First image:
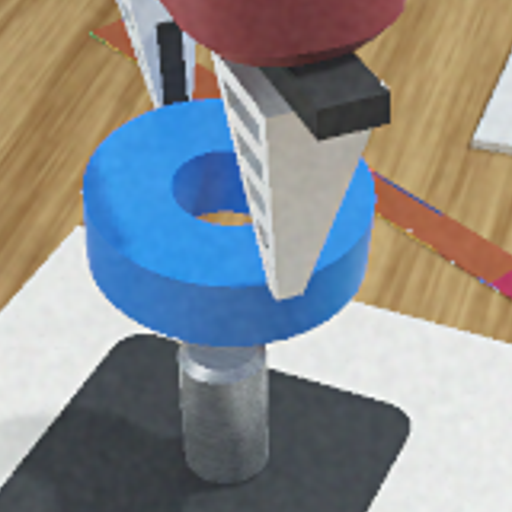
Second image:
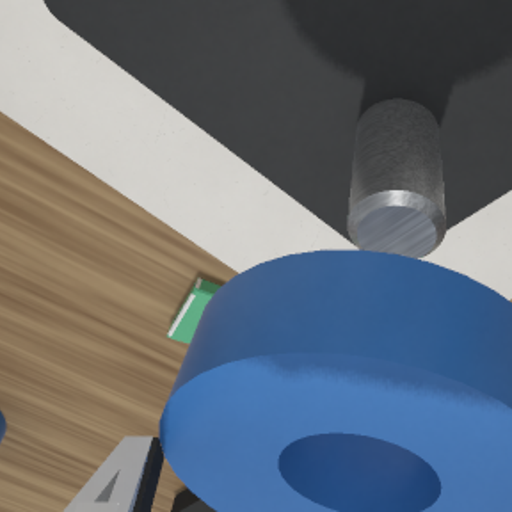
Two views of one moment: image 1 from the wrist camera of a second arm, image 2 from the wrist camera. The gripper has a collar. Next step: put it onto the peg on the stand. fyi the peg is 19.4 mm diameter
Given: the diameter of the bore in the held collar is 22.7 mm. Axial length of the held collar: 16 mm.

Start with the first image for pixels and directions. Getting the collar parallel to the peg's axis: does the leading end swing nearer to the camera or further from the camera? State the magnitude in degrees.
4° nearer

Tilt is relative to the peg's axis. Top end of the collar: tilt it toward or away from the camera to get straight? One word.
away

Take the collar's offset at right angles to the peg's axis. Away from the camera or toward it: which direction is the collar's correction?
Away from the camera.

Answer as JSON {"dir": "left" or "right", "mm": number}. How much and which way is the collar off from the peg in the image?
{"dir": "right", "mm": 2.1}
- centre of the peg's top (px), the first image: (221, 346)
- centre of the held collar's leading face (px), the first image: (227, 248)
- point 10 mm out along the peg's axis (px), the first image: (220, 311)
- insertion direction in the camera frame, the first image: [0.01, 0.69, 0.72]
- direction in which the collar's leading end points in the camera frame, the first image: [-0.05, 0.64, 0.77]
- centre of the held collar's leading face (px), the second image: (373, 373)
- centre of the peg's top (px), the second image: (396, 235)
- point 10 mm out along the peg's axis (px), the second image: (396, 275)
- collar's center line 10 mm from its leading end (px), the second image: (364, 436)
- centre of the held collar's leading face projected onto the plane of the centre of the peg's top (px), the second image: (378, 238)
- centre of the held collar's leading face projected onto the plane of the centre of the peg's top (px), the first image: (231, 355)
